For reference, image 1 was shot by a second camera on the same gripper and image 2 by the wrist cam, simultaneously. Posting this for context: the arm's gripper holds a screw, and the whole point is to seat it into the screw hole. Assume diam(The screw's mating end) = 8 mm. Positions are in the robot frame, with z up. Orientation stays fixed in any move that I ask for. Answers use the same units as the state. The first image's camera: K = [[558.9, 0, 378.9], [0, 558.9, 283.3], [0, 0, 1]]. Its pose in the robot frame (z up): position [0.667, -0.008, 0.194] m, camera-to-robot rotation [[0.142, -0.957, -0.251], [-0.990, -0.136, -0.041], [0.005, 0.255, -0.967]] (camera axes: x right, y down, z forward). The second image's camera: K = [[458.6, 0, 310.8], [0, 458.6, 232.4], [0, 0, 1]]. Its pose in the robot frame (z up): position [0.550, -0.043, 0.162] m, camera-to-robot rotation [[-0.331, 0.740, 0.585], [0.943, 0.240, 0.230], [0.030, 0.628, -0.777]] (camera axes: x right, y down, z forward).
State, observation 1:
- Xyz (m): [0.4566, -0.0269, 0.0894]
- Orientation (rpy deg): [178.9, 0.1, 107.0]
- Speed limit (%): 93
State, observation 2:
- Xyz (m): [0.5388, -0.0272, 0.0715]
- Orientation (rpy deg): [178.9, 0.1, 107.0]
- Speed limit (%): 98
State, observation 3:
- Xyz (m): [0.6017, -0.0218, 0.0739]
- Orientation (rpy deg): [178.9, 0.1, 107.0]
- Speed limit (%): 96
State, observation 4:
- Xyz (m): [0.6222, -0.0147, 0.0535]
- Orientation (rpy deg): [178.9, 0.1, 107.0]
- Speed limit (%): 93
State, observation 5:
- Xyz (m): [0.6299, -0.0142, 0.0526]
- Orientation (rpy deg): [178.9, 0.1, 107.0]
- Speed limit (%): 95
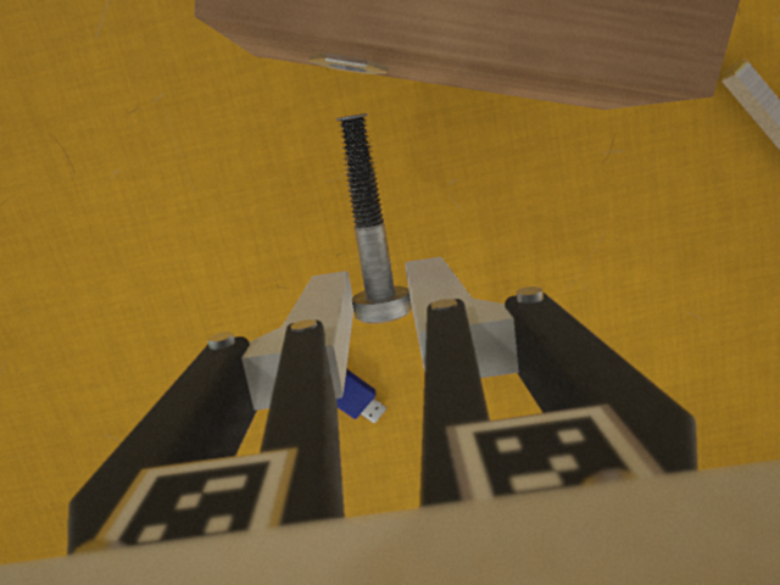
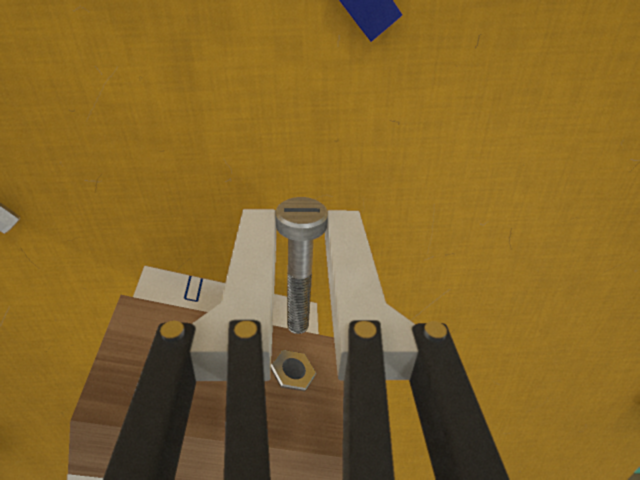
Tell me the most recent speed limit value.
95%
